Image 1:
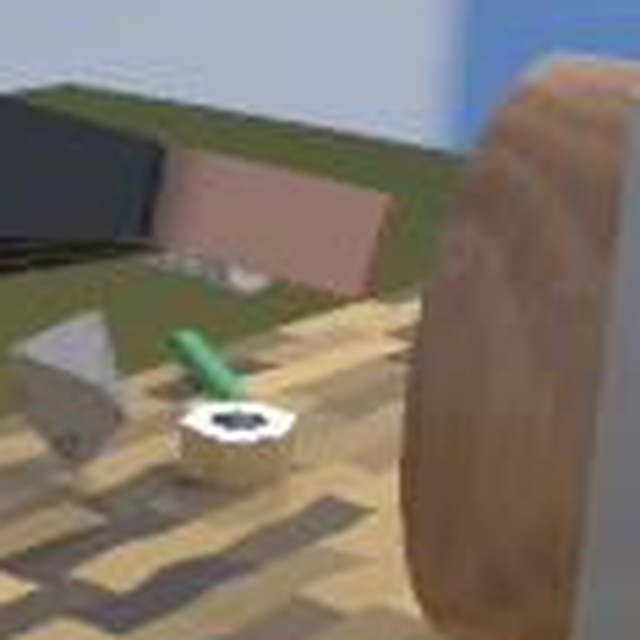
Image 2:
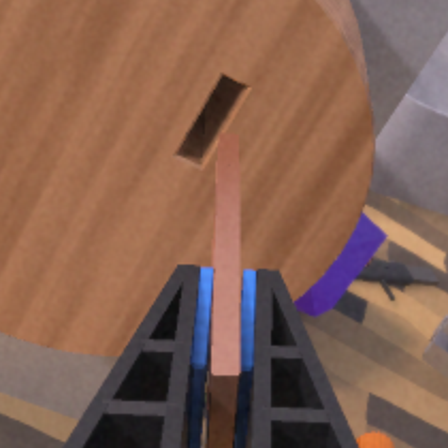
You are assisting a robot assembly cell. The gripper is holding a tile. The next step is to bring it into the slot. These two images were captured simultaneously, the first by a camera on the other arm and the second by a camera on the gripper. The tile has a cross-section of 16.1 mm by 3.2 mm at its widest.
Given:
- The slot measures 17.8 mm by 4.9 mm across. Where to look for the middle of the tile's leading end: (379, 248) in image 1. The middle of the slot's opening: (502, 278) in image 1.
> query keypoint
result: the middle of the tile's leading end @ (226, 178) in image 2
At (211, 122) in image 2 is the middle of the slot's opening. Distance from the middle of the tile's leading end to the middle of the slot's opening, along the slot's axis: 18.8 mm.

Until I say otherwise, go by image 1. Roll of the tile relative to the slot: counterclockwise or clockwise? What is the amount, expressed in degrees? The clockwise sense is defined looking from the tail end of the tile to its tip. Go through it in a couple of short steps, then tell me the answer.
Across its tip, its midline runs from (363, 300) to (394, 197)
Matched to the slot, that would run from (372, 300) to (386, 196)
So it's rolled about 24° counterclockwise
Answer: Counterclockwise, 24°
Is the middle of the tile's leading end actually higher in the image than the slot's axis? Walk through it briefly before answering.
Tip at (379, 248), slot at (502, 278)
Gap along the axis ≈ 18.8 mm
Pushed straight in, it lands at (497, 270)
Its miss has a component of 7.3 px toward the top of the picture
Scale that way ≈ 6.91 px/mm
Offset = 7.3 / 6.91 = 1.1 mm
Answer: Yes
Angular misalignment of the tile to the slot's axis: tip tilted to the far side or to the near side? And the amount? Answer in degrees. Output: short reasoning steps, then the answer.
Tip at (379, 248)
30 mm back along its center line: (206, 205)
If it were straight, that would be at (204, 219)
The difference has a component of 0.6 px to the near side
At about 3.12 px/mm, that's 0.6 / 3.12 = 0.2 mm
Its tail end leans asin(0.2 / 30) = 0° that way
Answer: 0°
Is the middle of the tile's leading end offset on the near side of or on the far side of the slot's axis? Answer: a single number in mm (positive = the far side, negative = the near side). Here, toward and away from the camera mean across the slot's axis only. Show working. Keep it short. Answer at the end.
Image 1: tip at (379, 248), slot at (502, 278)
Image 2: tip at (226, 178), slot at (211, 122)
Let g be the gap along the axis, d the offset away from image 1's camera, and s the offset downward in image 1
s ≈ -1.1 mm
In image 1 it looks 18.7 mm out along the axis: 0.94 g - 0.33 d = 18.7
In image 2 it looks 3.0 mm across the axis (right is positive): -0.99 d - 0.13 s = 3.0
Solving: g = 18.9 mm, d = -2.9 mm
Answer: -2.9
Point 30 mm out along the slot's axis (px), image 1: (318, 245)
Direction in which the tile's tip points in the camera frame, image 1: [0.90, 0.29, -0.33]
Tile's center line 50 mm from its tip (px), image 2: (222, 370)
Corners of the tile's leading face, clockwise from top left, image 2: (218, 132), (239, 133), (233, 222), (213, 221)
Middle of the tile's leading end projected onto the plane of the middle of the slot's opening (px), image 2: (229, 120)
